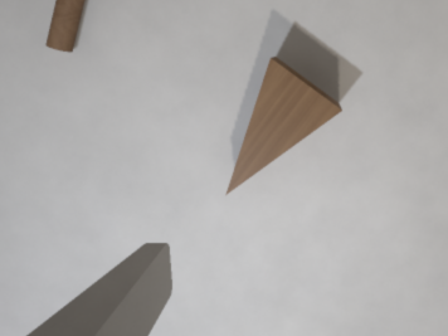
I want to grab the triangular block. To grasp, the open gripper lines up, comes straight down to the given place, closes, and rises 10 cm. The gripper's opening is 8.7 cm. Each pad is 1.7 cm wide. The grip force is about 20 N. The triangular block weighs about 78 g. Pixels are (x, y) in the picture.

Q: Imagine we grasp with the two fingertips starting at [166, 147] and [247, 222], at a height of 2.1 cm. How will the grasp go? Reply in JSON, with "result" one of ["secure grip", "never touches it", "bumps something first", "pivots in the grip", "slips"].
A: {"result": "never touches it"}
